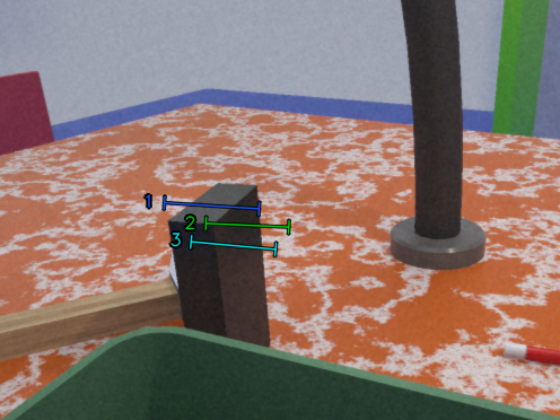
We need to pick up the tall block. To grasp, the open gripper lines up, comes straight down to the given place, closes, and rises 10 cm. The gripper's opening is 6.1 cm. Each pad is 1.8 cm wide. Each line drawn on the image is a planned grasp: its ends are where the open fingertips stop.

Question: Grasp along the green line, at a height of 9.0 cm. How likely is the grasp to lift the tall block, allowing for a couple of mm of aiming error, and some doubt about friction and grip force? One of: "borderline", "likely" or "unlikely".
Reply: unlikely
